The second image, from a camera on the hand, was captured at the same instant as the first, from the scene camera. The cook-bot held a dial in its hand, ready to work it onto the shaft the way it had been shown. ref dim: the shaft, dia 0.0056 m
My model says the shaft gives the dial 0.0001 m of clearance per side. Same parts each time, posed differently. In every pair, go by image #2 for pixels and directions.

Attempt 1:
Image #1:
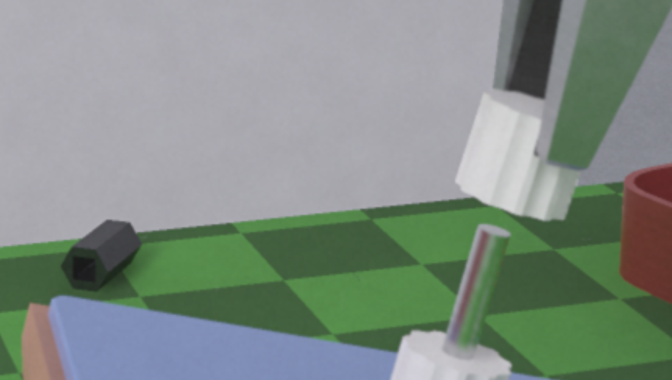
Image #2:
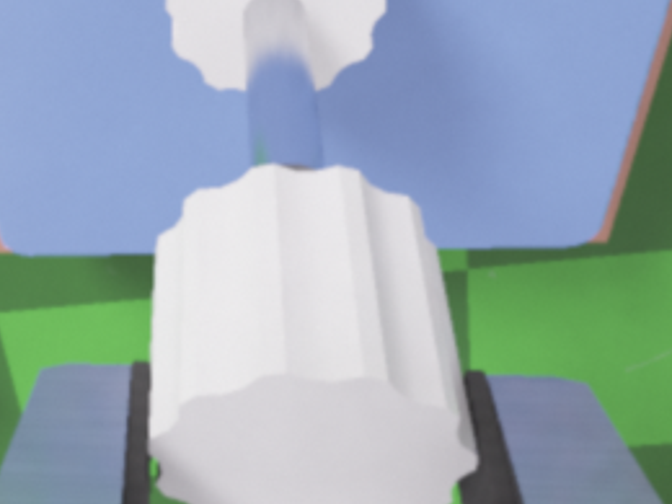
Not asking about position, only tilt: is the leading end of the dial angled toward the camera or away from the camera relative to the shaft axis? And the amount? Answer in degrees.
toward, 2 degrees

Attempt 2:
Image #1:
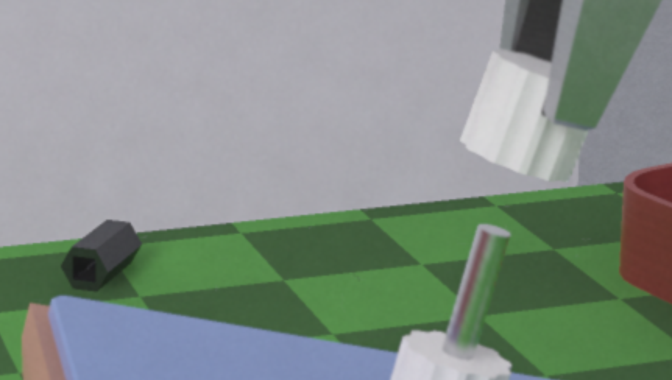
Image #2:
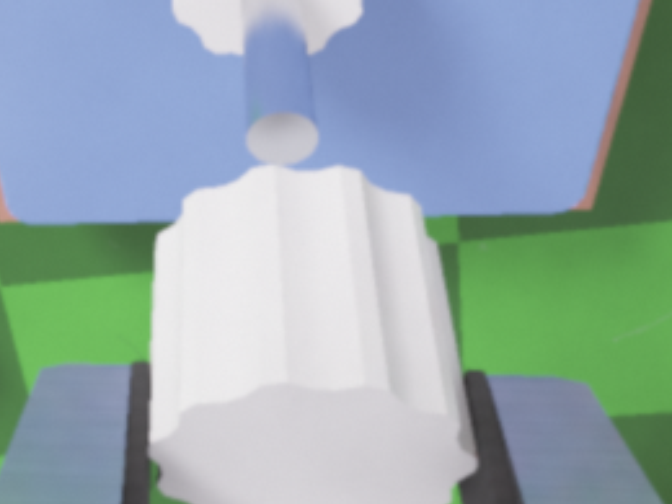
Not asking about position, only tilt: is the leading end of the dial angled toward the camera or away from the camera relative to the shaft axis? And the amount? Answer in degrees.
toward, 4 degrees

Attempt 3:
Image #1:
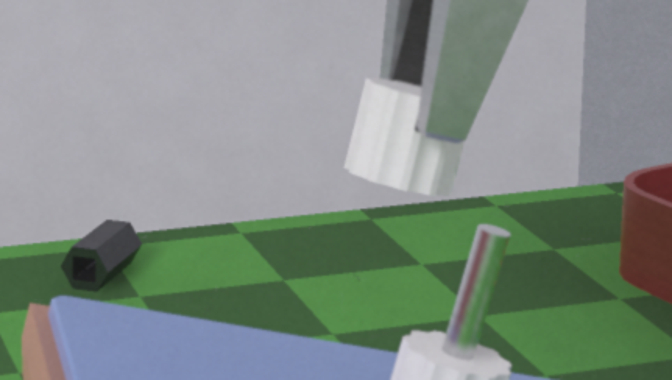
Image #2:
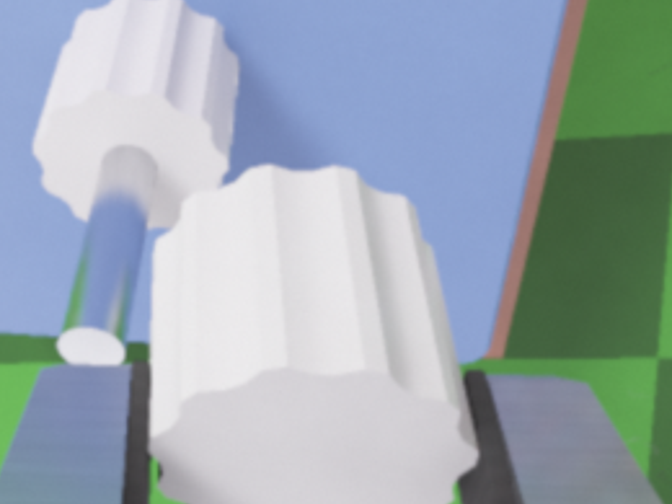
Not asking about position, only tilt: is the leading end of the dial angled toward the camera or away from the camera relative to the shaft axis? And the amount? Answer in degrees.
away, 1 degree

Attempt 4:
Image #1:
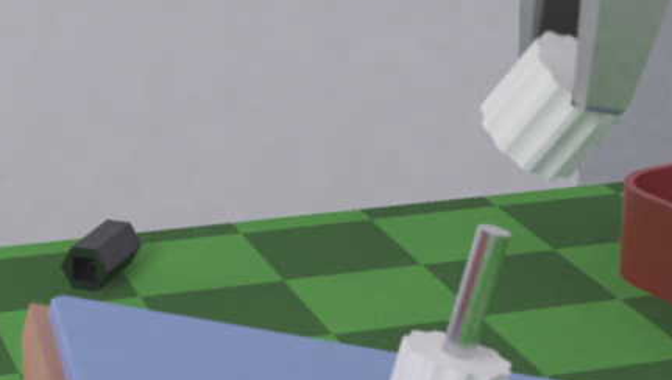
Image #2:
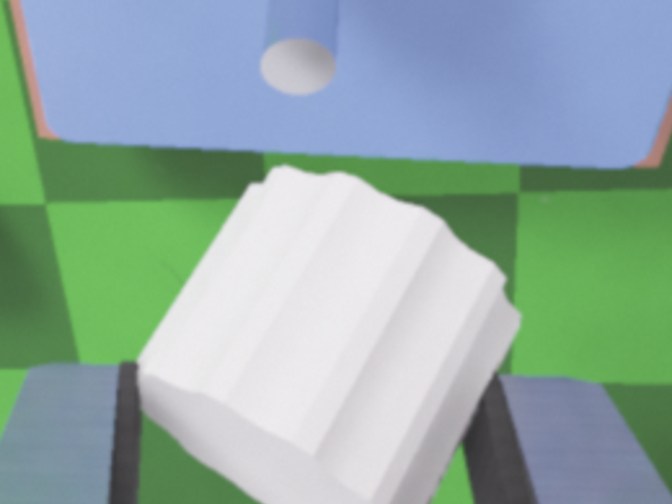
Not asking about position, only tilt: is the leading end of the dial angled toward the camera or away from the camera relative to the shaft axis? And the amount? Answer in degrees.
toward, 13 degrees
